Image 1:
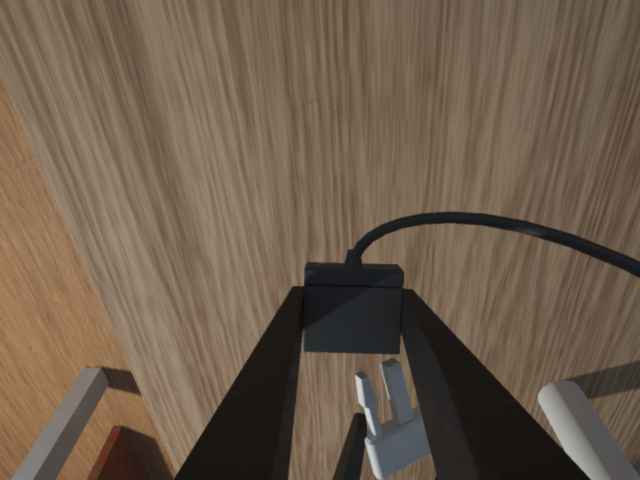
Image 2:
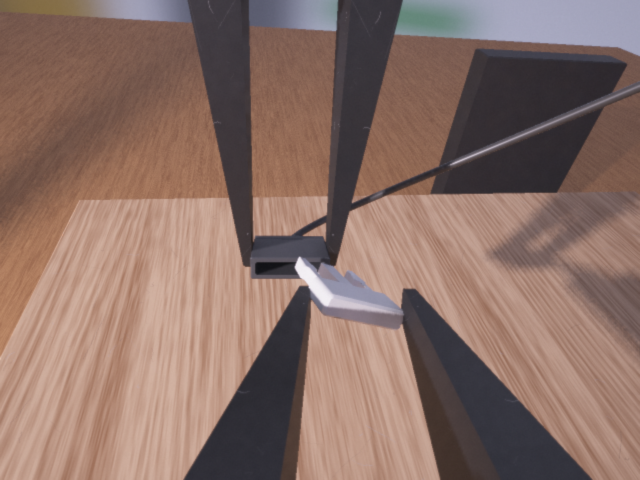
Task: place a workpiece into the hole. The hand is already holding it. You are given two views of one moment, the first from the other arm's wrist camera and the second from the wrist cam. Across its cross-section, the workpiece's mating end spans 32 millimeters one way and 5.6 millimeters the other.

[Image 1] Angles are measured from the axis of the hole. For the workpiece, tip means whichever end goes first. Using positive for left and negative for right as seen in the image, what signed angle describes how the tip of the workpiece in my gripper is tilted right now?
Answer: 16°

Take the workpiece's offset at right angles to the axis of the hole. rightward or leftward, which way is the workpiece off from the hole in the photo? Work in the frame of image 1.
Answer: rightward

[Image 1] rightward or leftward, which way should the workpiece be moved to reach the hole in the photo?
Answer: leftward

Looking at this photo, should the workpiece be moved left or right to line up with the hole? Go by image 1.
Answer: It should be moved left.
